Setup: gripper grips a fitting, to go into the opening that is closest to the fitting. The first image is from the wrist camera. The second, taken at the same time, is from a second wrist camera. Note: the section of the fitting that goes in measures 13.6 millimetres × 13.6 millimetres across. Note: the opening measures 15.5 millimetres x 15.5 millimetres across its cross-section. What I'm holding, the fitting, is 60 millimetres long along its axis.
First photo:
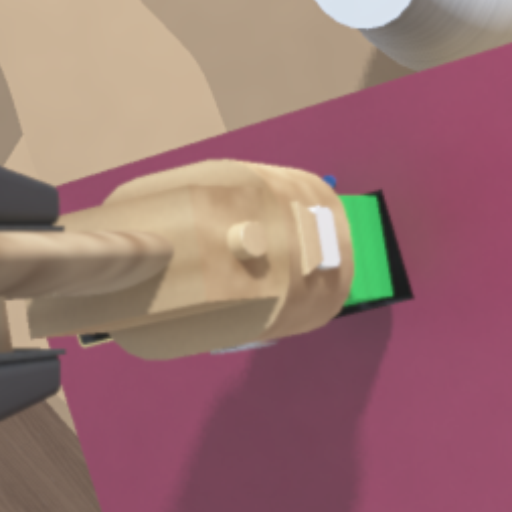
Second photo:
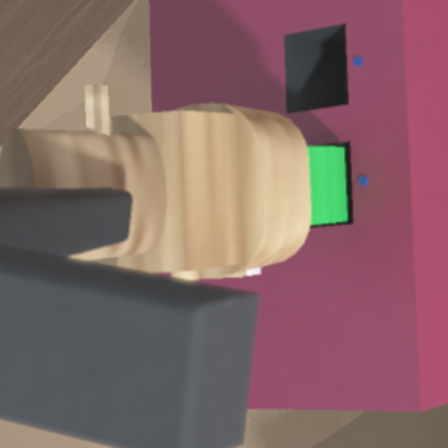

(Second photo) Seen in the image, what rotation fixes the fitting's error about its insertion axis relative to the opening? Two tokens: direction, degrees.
anticlockwise 2

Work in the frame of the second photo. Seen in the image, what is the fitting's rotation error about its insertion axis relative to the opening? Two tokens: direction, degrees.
clockwise 2

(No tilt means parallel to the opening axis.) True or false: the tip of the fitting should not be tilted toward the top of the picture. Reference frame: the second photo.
True

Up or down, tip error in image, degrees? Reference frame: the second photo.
Up 2°

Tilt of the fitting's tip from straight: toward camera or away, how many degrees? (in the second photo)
Away, 9°

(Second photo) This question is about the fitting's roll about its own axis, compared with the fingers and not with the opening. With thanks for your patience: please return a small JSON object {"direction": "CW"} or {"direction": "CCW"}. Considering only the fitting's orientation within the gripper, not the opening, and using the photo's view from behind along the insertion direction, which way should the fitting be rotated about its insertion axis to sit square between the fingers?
{"direction": "CW"}

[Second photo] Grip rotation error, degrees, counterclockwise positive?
+10°

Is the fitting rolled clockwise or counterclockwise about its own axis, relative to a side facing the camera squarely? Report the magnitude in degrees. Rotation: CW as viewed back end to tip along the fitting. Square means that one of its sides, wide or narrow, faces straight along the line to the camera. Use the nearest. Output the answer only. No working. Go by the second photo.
1° counterclockwise
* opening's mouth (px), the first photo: (352, 256)
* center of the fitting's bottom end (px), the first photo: (343, 255)
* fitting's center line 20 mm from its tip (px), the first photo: (236, 258)
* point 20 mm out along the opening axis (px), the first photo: (245, 285)
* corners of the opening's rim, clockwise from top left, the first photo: (291, 214), (381, 188), (414, 298), (323, 321)
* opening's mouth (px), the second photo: (320, 185)
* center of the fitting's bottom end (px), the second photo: (315, 185)
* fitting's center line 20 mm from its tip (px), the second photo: (240, 188)
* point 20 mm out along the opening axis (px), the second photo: (232, 183)
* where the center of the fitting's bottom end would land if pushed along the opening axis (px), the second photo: (321, 185)
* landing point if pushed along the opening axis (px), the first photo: (351, 253)
